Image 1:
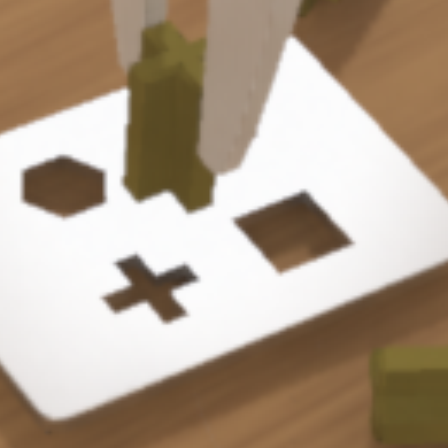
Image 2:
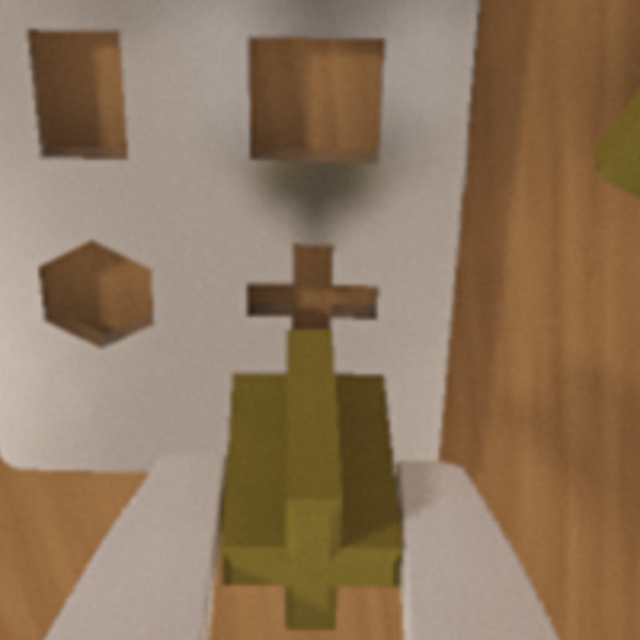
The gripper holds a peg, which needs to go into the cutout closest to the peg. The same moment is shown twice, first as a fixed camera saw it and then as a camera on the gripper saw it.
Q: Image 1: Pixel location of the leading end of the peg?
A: (173, 182)
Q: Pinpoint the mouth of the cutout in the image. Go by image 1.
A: (150, 288)
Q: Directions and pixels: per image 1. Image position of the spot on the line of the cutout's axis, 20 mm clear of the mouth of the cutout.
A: (155, 211)
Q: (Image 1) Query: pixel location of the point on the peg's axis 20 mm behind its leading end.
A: (179, 104)
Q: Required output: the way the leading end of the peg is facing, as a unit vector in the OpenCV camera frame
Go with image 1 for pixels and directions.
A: [-0.09, 0.66, 0.74]
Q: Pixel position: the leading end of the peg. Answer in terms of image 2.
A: (307, 385)
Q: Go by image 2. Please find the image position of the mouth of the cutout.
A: (312, 301)
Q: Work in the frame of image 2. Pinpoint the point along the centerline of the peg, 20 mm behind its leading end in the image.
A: (310, 492)
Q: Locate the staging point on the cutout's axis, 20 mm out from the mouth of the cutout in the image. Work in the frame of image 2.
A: (308, 381)
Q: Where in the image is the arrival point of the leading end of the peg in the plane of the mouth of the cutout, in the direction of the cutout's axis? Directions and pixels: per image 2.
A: (312, 280)
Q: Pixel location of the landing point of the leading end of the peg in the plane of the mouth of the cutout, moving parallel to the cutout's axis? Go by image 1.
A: (167, 281)
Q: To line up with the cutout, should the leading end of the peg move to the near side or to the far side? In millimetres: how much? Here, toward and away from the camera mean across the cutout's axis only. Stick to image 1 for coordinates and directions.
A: 2.1 mm to the near side
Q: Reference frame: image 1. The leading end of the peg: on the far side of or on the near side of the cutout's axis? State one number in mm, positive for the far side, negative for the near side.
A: 2.1
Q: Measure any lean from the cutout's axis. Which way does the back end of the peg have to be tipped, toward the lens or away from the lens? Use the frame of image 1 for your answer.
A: Away from the lens
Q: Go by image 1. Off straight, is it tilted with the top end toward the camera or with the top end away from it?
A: Top toward
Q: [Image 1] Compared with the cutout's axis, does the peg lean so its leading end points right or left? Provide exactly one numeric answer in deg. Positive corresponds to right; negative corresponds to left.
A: -1
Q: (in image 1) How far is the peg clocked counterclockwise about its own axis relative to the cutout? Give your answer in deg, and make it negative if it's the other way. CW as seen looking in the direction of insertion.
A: -1
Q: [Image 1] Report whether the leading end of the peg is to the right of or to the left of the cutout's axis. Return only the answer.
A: right
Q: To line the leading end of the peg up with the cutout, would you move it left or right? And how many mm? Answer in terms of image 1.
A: 3.0 mm left
